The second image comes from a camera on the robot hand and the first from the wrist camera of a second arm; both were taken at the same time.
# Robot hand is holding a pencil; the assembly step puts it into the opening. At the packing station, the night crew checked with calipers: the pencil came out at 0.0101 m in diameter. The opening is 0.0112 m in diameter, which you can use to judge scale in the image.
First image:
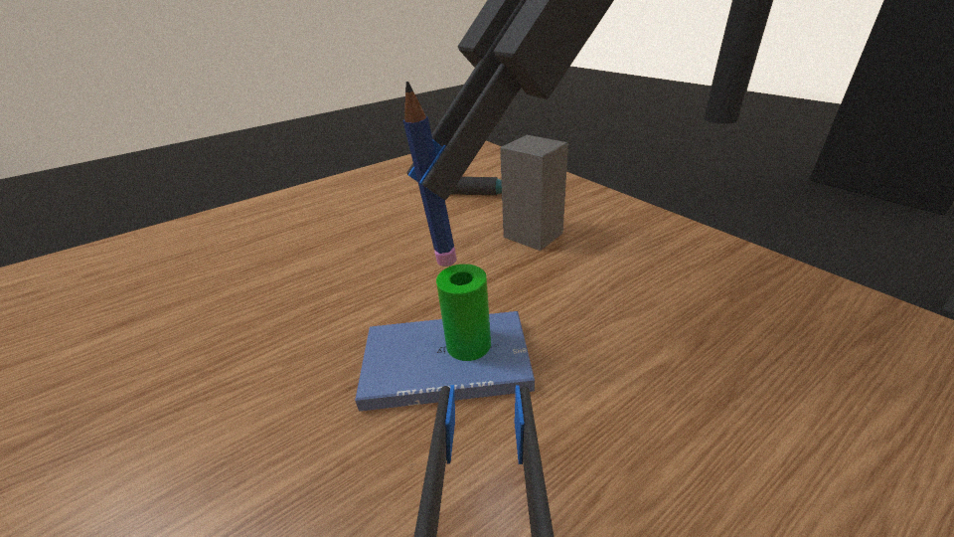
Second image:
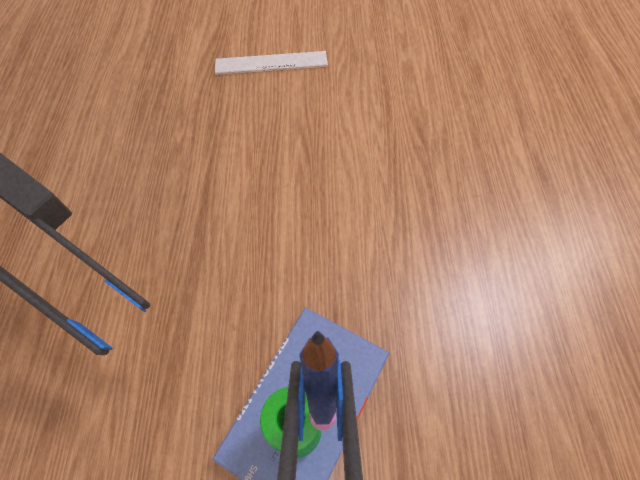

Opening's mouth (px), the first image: (461, 277)
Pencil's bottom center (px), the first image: (447, 261)
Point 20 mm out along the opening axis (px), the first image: (457, 242)
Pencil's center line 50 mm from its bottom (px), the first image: (426, 169)
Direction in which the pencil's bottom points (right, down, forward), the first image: [0.12, 0.77, 0.62]
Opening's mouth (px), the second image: (290, 418)
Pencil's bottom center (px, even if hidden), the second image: (323, 417)
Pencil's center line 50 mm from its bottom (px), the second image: (320, 379)
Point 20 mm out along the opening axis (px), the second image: (287, 410)
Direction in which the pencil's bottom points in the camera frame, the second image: [0.02, 0.56, 0.83]
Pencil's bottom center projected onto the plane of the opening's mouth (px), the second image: (322, 418)
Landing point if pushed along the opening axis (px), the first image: (447, 266)
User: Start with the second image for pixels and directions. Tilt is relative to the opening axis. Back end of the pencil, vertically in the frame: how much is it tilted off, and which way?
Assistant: 5.0°, up
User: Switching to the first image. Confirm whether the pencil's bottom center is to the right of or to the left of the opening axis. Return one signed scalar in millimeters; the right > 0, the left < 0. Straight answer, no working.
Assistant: -5.9
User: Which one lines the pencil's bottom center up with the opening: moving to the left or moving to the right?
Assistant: Right
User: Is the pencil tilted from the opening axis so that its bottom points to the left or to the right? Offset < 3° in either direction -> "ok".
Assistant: Right
